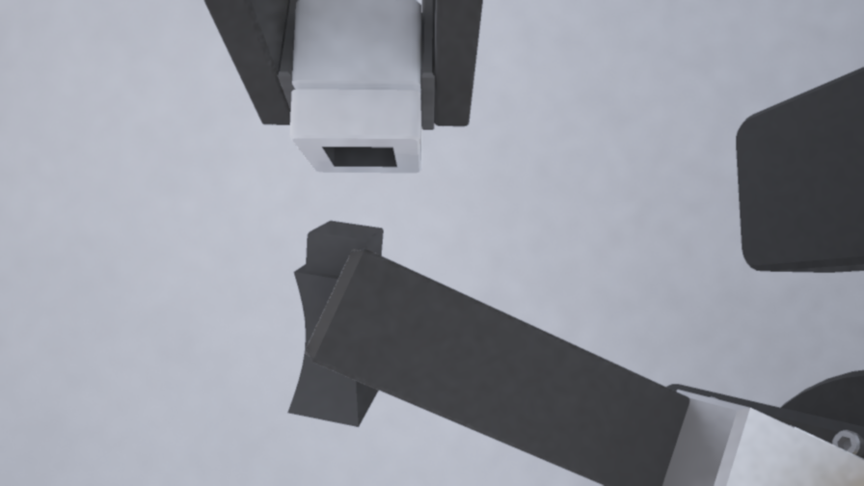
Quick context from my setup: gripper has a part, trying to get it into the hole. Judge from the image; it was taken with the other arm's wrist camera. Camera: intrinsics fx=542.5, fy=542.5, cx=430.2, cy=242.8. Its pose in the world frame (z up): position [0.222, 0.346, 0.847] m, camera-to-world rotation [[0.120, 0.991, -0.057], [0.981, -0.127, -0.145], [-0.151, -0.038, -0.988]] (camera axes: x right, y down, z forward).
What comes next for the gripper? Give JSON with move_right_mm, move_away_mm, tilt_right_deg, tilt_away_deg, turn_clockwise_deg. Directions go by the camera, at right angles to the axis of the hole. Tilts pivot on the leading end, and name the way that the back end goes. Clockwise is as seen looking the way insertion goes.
{"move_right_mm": 2.1, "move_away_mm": -2.0, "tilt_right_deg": 2, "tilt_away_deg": -23, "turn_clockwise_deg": 9}

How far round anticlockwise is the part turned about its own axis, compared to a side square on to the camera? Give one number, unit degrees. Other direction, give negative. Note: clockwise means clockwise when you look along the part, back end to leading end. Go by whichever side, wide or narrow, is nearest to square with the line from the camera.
18

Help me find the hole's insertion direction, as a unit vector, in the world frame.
[-0.99, 0.11, -0.10]

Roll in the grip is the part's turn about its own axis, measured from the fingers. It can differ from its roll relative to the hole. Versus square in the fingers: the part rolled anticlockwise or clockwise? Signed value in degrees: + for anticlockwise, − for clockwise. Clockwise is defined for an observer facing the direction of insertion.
20

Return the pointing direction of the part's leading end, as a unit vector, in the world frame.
[-0.93, 0.26, 0.27]

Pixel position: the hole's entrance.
(361, 157)

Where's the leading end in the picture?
(347, 229)

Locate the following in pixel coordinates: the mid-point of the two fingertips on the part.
(328, 299)

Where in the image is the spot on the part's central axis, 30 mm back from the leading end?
(336, 387)

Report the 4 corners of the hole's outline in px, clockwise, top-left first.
(321, 146), (393, 146), (397, 167), (333, 166)

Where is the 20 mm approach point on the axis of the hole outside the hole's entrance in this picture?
(358, 274)

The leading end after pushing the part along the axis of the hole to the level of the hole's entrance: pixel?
(349, 160)

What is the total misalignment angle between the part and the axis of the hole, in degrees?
23°
